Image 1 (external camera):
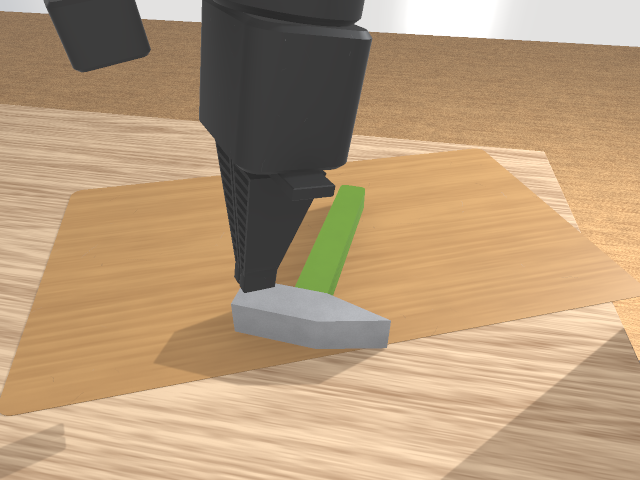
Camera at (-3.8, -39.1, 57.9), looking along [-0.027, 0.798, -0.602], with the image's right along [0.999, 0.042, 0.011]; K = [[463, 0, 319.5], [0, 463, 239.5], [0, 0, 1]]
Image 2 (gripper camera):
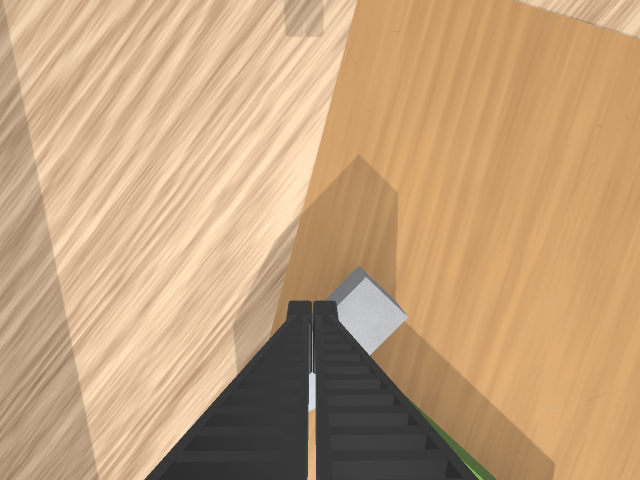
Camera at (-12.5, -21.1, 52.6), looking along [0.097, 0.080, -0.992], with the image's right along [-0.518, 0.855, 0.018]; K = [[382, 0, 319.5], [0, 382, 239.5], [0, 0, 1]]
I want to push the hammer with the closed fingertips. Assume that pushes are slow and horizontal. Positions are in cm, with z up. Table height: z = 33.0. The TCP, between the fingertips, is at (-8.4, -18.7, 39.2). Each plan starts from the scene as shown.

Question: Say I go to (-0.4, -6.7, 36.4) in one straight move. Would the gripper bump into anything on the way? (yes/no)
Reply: no

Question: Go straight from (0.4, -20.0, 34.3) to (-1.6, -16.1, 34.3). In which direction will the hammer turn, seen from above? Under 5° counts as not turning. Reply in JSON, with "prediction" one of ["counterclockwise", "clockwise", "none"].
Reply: {"prediction": "counterclockwise"}

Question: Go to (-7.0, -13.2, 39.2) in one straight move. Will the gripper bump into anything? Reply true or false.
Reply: false

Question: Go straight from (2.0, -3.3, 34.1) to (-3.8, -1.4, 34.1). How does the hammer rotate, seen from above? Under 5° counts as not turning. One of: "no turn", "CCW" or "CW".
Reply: CCW

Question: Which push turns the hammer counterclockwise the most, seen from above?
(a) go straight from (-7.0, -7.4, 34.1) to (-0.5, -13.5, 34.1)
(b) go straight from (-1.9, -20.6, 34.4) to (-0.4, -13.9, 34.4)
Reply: (b)

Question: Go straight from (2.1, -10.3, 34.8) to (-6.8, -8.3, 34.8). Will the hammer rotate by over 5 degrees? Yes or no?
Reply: Yes

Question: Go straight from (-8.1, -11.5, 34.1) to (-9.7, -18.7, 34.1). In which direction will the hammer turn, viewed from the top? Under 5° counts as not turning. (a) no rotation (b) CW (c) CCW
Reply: c

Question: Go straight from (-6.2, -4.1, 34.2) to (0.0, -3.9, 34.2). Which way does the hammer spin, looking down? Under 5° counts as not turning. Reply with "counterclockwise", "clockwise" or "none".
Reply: clockwise

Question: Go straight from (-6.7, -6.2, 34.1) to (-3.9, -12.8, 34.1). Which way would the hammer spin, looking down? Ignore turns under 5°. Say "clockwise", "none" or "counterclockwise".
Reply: clockwise

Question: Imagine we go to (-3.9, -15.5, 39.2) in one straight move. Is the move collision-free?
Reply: Yes

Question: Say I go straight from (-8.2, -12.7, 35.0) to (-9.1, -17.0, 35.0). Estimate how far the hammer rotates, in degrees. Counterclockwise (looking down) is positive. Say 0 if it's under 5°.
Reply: 34
